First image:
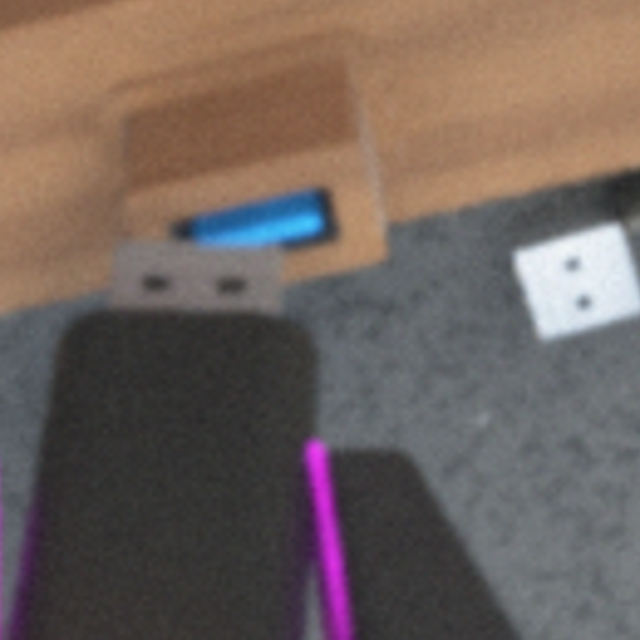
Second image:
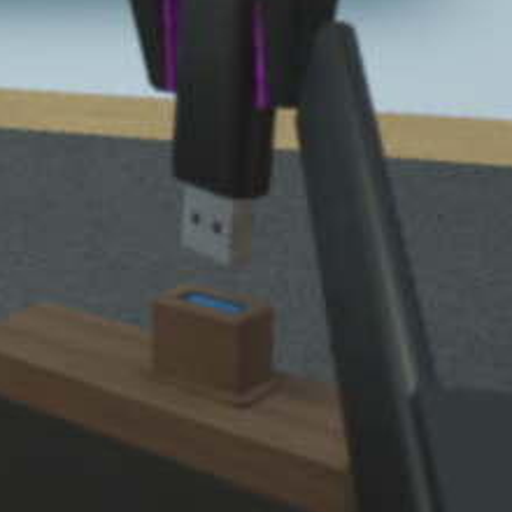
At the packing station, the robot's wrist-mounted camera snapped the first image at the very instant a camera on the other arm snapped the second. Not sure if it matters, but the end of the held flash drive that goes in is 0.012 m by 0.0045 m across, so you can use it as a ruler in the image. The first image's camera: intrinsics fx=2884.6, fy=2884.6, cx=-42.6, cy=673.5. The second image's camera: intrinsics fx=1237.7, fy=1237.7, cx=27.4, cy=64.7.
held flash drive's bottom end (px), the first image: x=198, y=266
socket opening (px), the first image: x=254, y=231
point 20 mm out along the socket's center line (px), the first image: x=259, y=384
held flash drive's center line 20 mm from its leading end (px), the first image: x=180, y=432
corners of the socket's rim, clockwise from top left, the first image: x=165, y=222, x=328, y=184, x=343, y=240, x=182, y=277
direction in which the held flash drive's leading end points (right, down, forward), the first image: [0.12, -0.66, 0.74]
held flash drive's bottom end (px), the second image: x=214, y=253
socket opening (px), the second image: x=212, y=300
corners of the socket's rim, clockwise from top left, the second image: x=172, y=296, x=189, y=288, x=251, y=304, x=235, y=313
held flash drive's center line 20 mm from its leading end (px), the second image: x=222, y=136
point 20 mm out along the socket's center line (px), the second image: x=213, y=186
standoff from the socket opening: 10.1 mm
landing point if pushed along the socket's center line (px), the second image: x=213, y=312
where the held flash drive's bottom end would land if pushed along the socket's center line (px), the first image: x=198, y=193

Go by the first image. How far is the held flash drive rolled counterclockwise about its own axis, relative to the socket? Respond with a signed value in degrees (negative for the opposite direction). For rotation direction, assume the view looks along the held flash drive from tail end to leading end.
-15

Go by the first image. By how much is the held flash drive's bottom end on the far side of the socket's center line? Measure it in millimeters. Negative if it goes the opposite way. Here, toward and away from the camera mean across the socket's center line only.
-3.5

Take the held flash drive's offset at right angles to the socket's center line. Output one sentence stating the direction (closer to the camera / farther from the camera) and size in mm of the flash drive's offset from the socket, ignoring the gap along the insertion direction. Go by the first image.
The flash drive is 3.5 mm closer to the camera.

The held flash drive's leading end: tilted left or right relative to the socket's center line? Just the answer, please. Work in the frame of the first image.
right

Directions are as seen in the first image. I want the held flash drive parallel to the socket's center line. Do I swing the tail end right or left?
right

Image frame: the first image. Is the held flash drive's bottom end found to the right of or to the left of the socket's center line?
left

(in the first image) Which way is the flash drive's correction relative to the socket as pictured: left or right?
Right

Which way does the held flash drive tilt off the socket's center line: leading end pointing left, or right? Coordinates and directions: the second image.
left
